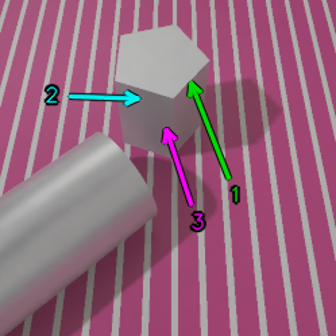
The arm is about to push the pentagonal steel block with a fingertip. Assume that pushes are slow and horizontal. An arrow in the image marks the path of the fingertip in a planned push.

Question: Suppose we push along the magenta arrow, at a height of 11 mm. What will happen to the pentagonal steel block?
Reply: It slides along with almost no turn.

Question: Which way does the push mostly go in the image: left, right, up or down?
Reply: up

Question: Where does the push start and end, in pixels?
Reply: From [191, 204] to [166, 130]
